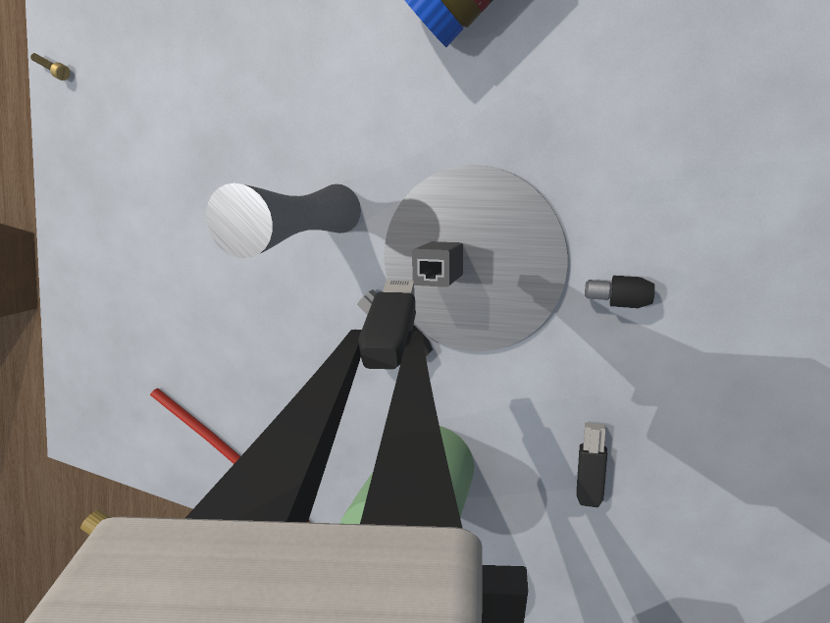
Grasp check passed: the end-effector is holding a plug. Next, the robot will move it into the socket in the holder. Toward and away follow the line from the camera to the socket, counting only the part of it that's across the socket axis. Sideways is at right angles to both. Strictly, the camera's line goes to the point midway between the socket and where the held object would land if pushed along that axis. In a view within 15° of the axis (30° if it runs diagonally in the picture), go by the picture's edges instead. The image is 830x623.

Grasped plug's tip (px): (400, 287)
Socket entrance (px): (430, 268)
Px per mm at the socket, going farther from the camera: 1.8
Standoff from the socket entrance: 49.5 mm
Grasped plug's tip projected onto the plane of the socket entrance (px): (432, 267)
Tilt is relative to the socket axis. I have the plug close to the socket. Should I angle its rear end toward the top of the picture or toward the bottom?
Top
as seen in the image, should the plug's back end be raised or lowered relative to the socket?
it should be raised.
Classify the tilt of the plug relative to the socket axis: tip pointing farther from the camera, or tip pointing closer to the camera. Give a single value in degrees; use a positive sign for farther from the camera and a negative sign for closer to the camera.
0
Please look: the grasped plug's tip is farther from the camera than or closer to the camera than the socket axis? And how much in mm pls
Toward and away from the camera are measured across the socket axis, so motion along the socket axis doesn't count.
1.1 mm closer
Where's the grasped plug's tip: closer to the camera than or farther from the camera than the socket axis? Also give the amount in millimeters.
1.1 mm closer
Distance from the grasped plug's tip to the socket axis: 1.3 mm
